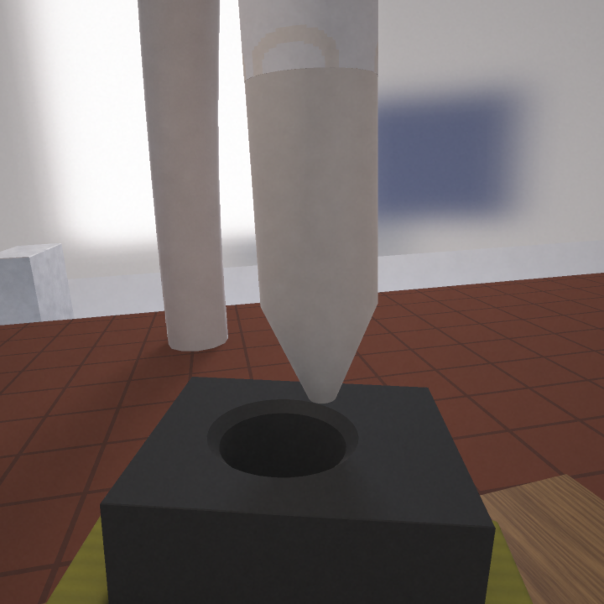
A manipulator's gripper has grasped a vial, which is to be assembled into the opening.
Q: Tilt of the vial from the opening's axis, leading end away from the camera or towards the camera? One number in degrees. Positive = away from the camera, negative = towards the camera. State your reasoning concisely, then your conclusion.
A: If it were straight, the vial would be seen about 65° from end-on
It's seen about 63° from end-on
Its back end leans 65 - 63 = 2° towards the camera, so its leading end points away from the camera
So: 2
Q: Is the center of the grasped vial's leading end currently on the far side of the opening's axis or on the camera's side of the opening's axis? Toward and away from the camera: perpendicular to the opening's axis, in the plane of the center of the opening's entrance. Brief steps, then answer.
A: Leading end at (322, 396), opening at (283, 432)
Gap along the axis ≈ 4.7 mm
Pushed straight in, it lands at (321, 424)
Its miss has a component of 9.1 px away from the camera
Scale that way ≈ 3.25 px/mm
Offset = 9.1 / 3.25 = 2.8 mm
So: far side
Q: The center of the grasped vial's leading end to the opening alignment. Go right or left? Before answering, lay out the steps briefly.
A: Leading end at (322, 396), opening at (283, 432)
Gap along the axis ≈ 4.7 mm
Pushed straight in, it lands at (321, 424)
Its miss has a component of 37.8 px right
Scale that way ≈ 6.49 px/mm
Offset = 37.8 / 6.49 = 5.8 mm
So: left
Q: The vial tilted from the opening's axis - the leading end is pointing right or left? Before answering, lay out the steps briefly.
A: Leading end at (322, 396)
50 mm back along its center line: (309, 35)
If it were straight, that would be at (335, 39)
The difference has a component of 26.6 px left
At about 7.88 px/mm, that's 26.6 / 7.88 = 3.4 mm
Its back end leans asin(3.4 / 50) = 4° that way, so its leading end points right
So: right
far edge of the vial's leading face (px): (321, 390)
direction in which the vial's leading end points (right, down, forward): [0.04, 0.96, 0.28]
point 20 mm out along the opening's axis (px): (285, 304)
